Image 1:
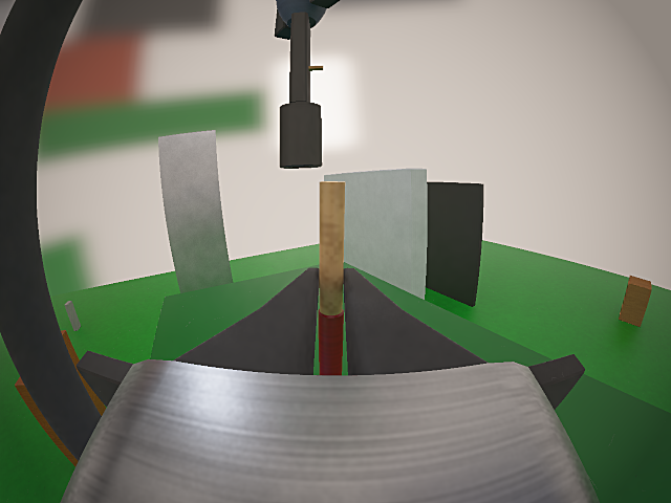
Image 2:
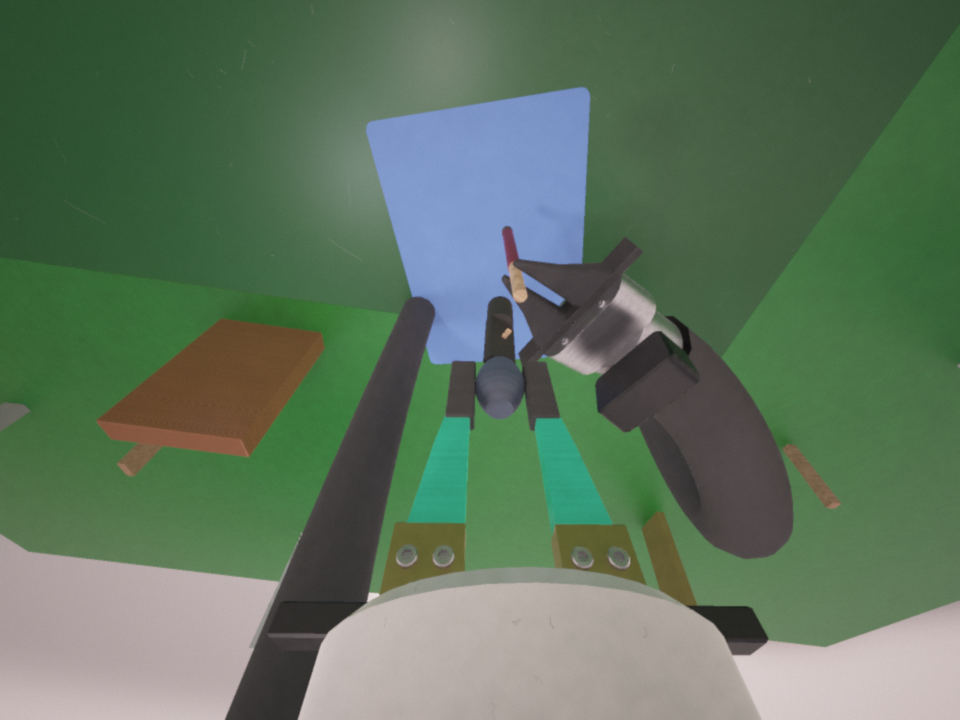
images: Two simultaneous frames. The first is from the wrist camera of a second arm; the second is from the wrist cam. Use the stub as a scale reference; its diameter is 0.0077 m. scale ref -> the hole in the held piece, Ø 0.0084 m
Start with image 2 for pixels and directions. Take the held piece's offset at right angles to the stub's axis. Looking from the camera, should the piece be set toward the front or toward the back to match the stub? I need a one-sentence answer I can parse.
It should be set toward the front.
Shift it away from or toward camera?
Toward
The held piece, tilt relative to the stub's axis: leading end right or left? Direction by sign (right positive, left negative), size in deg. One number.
2
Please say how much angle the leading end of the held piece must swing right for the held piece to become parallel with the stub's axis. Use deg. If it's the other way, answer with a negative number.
-2
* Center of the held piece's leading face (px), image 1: (300, 167)
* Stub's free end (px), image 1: (332, 181)
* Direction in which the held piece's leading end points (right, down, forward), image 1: [0.01, 0.97, 0.25]
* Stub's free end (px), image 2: (520, 296)
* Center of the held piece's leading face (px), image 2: (499, 307)
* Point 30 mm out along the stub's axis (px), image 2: (525, 323)
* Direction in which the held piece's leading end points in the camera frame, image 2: [0.05, -0.58, 0.81]
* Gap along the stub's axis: 5 mm
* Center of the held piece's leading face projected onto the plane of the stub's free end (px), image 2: (499, 303)
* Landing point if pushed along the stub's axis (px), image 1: (300, 181)
